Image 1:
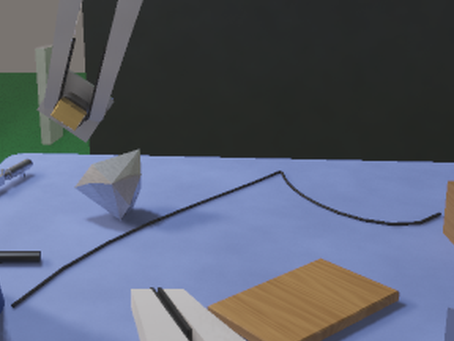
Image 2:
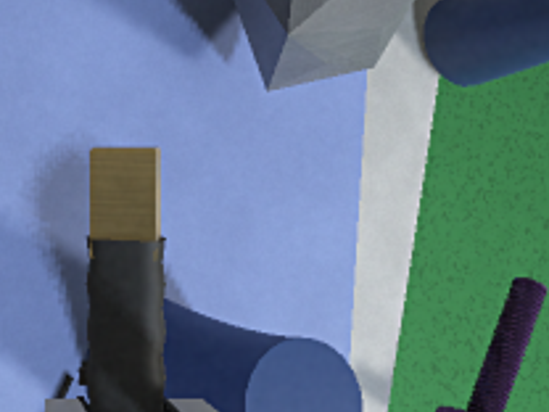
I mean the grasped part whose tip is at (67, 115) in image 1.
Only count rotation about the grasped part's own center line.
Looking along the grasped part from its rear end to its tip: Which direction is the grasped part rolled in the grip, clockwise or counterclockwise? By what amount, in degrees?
20° counterclockwise
